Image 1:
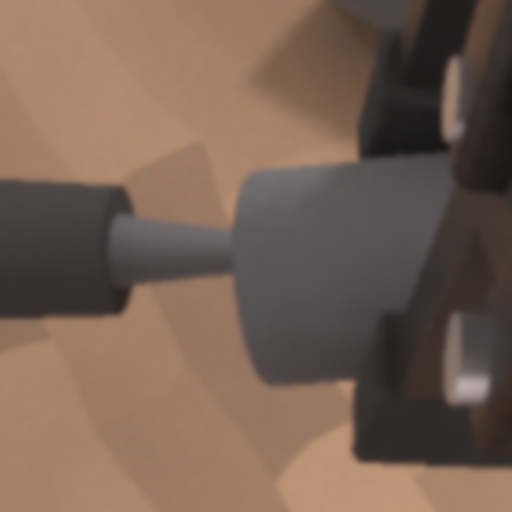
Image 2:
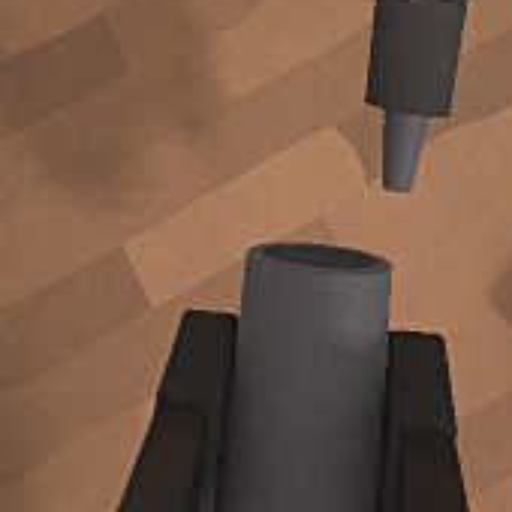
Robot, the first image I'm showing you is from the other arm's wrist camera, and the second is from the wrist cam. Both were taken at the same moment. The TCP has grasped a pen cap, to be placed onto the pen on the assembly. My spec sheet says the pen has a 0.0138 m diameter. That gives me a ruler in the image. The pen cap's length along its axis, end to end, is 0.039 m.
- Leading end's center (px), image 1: x=262, y=278
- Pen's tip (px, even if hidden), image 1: x=236, y=252
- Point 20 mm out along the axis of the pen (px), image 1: x=448, y=255
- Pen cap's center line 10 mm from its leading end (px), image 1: x=380, y=268
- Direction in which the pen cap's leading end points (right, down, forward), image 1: [-1.00, 0.09, 0.05]
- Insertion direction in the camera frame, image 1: [-1.00, -0.01, -0.01]
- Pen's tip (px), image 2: x=396, y=189
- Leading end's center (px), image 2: x=319, y=256
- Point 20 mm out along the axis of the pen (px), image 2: x=376, y=345
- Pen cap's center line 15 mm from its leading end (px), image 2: x=307, y=397
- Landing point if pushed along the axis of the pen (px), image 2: x=327, y=203
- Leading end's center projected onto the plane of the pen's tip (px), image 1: x=188, y=277
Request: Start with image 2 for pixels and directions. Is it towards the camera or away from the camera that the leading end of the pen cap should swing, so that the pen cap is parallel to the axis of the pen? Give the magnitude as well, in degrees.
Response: 5° towards
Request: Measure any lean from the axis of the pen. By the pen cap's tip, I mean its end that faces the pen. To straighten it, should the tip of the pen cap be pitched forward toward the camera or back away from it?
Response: The tip should be pitched forward toward the camera.
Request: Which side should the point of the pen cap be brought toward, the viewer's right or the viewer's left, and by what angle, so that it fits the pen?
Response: The viewer's right, 4°
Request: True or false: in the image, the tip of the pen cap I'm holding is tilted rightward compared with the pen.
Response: False
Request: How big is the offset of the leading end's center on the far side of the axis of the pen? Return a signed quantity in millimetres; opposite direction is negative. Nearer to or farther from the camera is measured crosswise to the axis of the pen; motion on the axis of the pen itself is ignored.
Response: -15.6
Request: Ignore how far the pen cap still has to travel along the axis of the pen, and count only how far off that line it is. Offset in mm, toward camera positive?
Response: 15.6 mm
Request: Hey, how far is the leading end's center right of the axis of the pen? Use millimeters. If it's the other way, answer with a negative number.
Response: -8.9
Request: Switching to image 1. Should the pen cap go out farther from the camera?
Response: Yes
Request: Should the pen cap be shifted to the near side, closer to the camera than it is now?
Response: No
